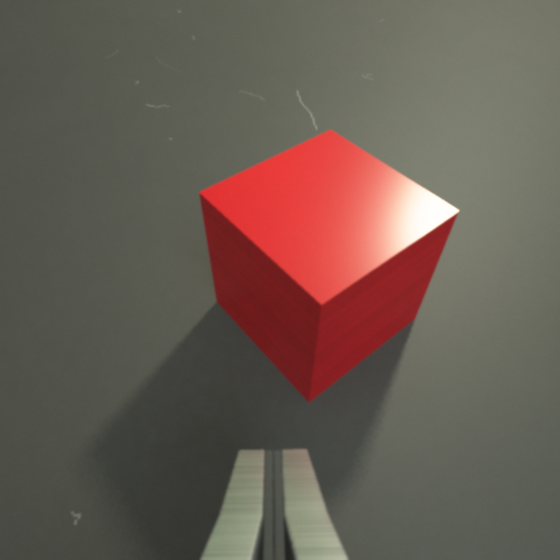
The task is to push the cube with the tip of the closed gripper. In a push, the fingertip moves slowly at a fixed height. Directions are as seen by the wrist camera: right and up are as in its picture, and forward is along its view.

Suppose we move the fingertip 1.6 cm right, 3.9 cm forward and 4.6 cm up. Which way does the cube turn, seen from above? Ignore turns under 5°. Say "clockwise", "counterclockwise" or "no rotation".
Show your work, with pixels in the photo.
The push goes from [273, 488] to [334, 254].
In the photo, it goes mostly up.
The center of mass is at [320, 262]. Projected to the push's height, it's at [322, 245].
The push's line passes right of the center of mass.
Pushing up, right of the center of mass, turns it counterclockwise.
Answer: counterclockwise
